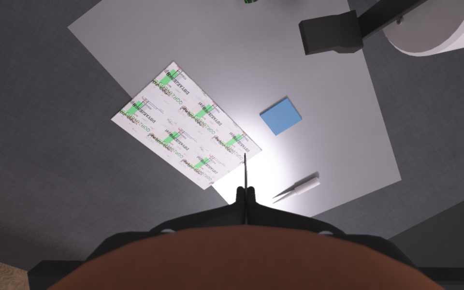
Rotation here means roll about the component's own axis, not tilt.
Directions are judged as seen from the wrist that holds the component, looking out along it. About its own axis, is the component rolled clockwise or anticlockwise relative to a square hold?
Anticlockwise
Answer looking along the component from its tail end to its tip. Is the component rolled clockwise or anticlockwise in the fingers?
Anticlockwise
